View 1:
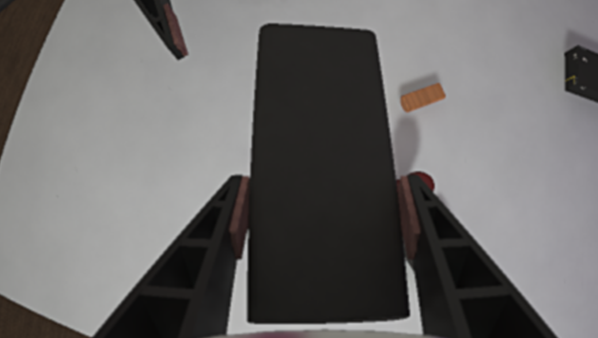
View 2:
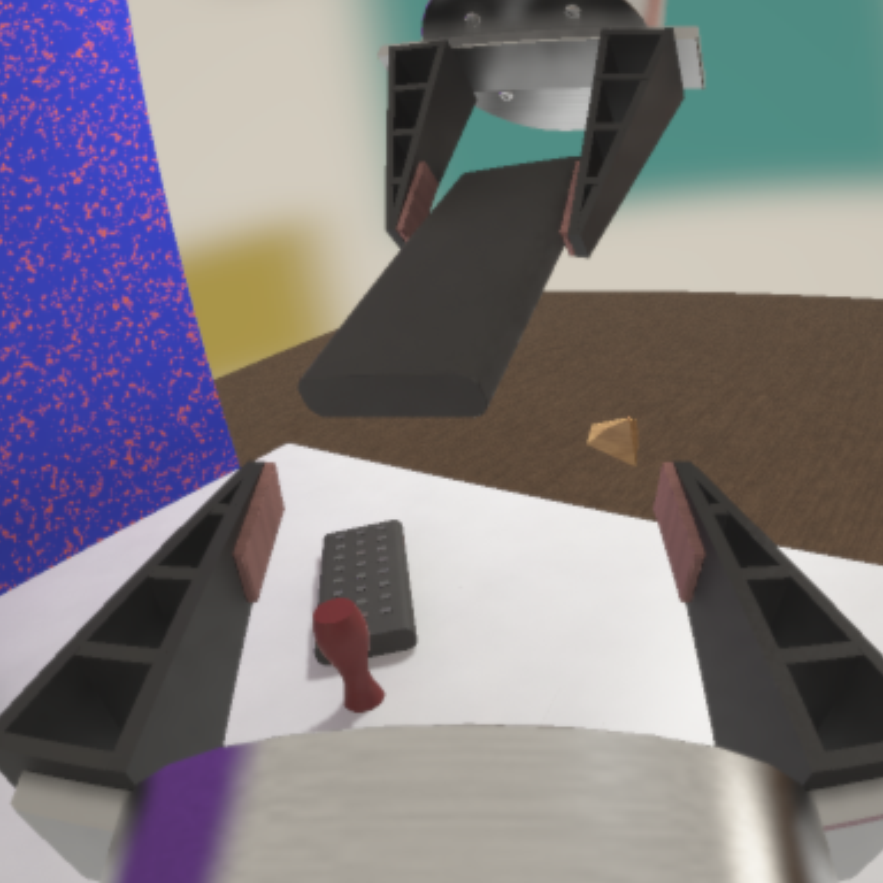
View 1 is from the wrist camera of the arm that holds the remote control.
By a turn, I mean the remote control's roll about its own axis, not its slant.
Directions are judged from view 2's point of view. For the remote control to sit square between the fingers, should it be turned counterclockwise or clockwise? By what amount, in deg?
Clockwise, 8°

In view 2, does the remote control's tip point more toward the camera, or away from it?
Toward
